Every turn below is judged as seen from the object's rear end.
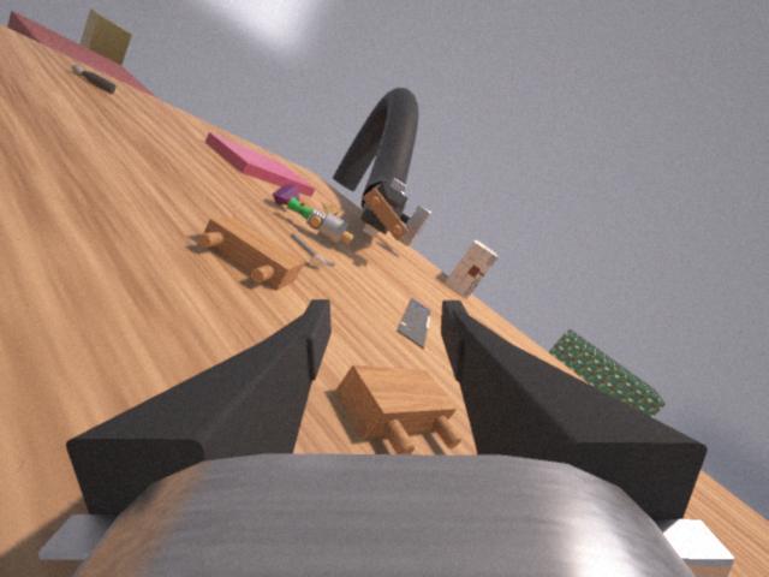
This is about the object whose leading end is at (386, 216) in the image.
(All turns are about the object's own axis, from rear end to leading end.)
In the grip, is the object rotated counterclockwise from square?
Yes
